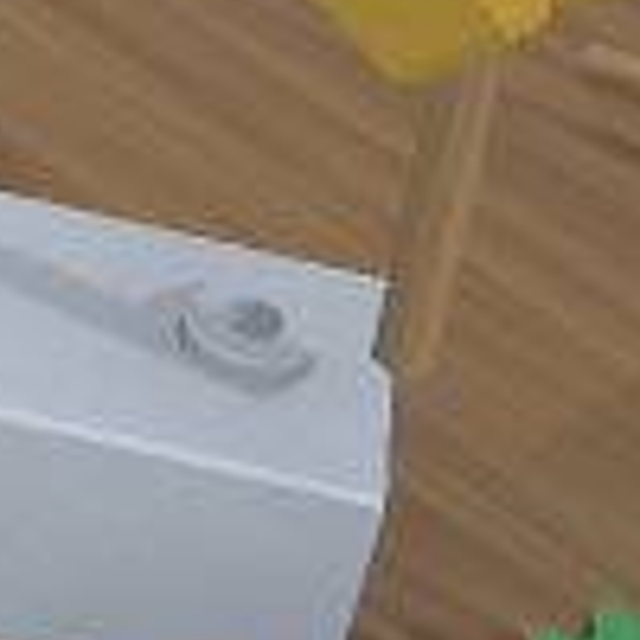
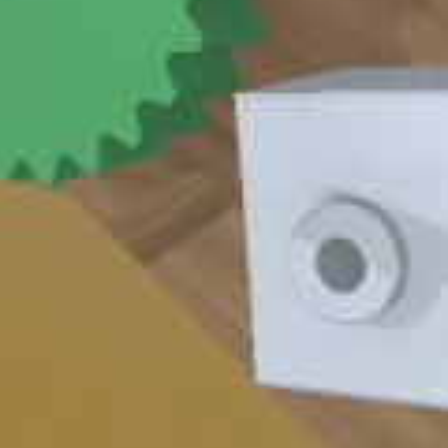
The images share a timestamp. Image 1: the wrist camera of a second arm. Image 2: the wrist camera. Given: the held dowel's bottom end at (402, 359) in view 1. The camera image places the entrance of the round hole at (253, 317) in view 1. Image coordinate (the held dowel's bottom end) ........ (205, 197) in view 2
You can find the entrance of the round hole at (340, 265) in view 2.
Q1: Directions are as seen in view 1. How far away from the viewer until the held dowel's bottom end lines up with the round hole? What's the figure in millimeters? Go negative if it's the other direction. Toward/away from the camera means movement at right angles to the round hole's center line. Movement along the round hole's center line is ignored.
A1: 4.9

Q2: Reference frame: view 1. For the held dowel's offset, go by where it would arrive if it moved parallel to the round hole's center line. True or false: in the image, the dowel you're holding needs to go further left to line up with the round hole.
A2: True

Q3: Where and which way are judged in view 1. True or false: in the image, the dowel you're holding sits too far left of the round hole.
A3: False

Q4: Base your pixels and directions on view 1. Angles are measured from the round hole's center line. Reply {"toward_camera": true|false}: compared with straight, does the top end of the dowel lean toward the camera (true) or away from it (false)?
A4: {"toward_camera": false}

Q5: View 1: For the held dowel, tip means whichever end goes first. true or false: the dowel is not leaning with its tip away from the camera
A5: true

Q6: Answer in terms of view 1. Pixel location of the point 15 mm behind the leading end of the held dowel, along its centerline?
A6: (444, 175)

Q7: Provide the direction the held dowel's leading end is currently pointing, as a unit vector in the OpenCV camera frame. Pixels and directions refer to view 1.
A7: [-0.13, 0.91, 0.40]

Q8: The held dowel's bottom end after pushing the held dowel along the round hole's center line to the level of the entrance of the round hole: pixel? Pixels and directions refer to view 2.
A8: (230, 188)

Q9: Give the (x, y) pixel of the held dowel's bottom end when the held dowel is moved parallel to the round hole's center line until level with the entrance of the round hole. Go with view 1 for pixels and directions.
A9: (389, 402)

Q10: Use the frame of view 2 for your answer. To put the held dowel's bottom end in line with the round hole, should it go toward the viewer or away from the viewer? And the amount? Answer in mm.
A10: 7.4 mm toward
